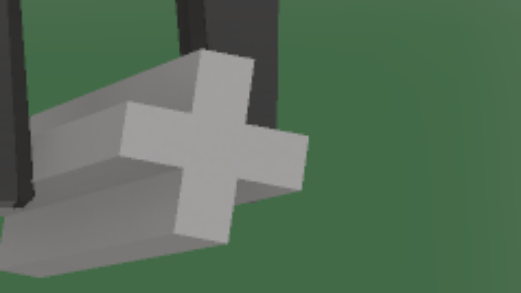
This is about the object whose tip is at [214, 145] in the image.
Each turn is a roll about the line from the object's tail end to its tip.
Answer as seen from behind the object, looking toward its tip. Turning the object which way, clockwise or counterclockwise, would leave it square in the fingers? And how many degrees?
11.7° clockwise
